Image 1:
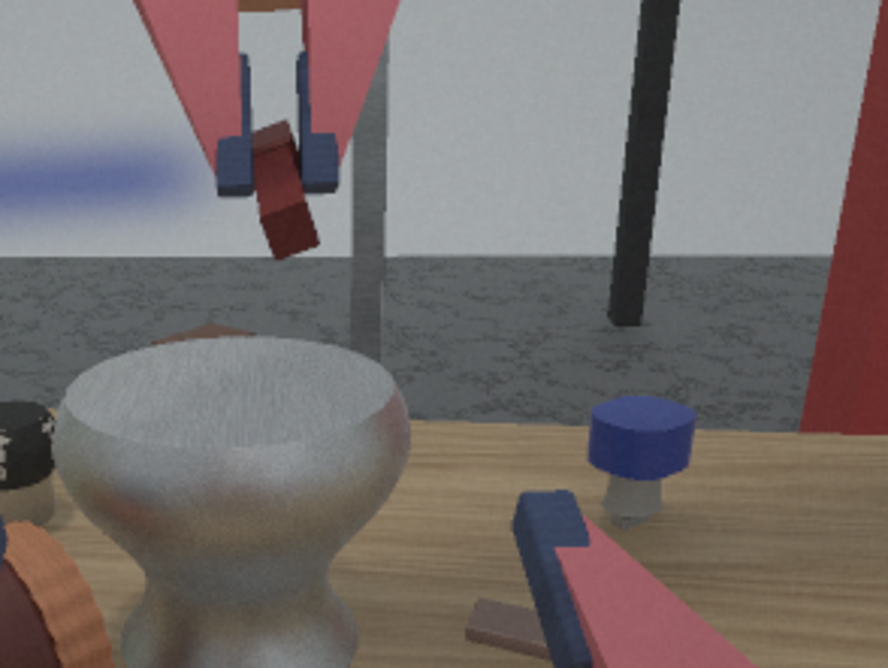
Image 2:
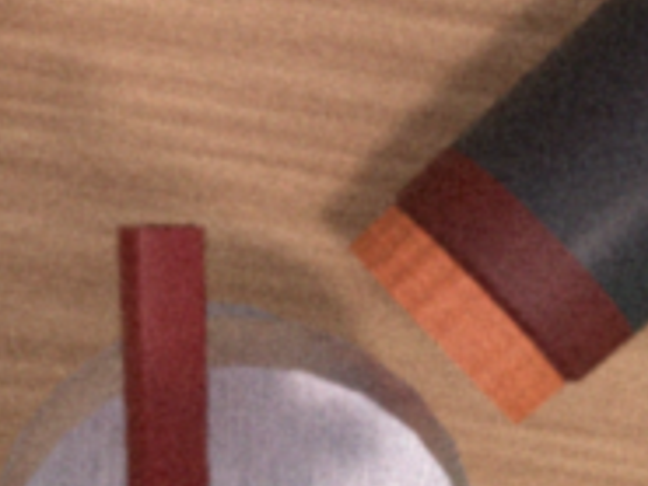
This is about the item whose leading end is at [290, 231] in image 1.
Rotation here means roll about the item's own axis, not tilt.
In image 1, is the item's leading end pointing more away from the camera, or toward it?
Toward

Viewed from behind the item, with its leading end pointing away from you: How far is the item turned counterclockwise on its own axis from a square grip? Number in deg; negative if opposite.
-19
